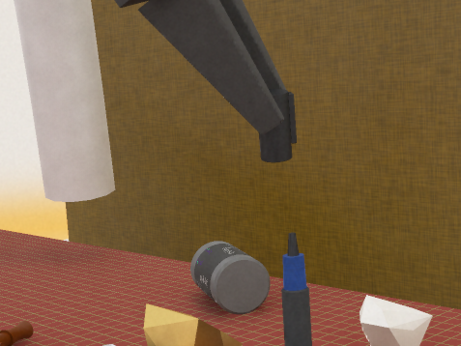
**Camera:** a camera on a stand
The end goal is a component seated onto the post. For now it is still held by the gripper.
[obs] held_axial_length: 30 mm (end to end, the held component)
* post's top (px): (292, 233)
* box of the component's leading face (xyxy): [260, 153, 292, 162]
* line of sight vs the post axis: 80 degrees
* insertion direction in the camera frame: [0.04, 0.99, 0.12]
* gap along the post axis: 34.6 mm
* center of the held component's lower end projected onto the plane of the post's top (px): (281, 233)
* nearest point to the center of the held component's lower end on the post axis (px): (287, 157)
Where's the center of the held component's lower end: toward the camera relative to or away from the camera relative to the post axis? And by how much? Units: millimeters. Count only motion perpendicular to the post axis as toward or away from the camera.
Hard to tell from this view: probably between 5.0 mm toward and 7.0 mm away. A closer look or another angle would help.
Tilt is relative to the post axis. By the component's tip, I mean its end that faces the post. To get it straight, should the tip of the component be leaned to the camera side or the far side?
Lean it 12° to the camera side.
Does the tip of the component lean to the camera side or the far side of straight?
It leans to the far side, by 12°.
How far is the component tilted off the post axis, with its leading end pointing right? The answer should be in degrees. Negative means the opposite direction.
+1
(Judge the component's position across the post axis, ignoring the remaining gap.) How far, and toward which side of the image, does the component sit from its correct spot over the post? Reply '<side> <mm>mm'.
left 5.0mm
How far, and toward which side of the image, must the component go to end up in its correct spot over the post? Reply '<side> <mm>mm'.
right 5.0mm
